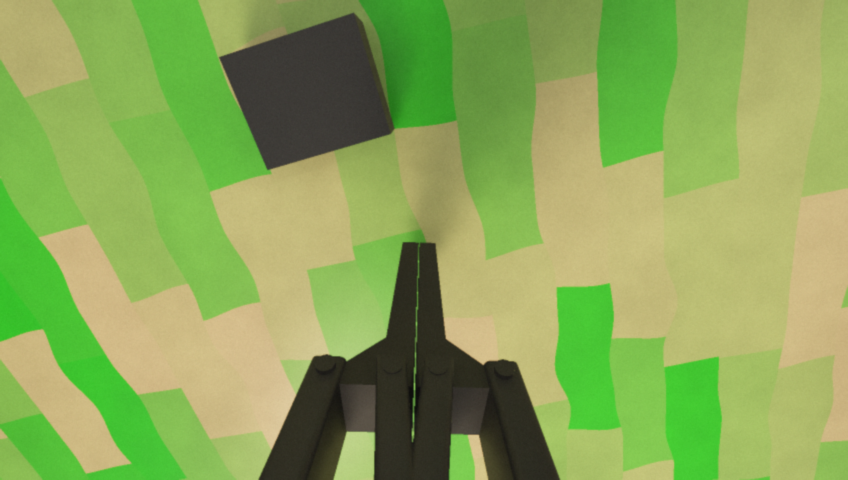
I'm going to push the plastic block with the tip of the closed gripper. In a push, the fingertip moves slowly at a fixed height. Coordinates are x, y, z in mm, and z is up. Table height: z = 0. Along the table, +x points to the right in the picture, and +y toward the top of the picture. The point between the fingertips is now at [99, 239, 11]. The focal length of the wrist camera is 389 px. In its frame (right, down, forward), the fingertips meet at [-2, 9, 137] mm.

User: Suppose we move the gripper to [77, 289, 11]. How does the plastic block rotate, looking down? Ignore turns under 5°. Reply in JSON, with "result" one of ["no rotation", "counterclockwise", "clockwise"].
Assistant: {"result": "counterclockwise"}
